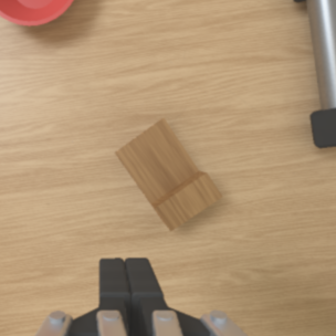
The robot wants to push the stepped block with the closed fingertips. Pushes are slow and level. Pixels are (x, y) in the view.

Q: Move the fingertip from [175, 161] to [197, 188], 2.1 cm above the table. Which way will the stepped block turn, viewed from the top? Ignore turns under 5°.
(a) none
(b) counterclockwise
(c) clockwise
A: c
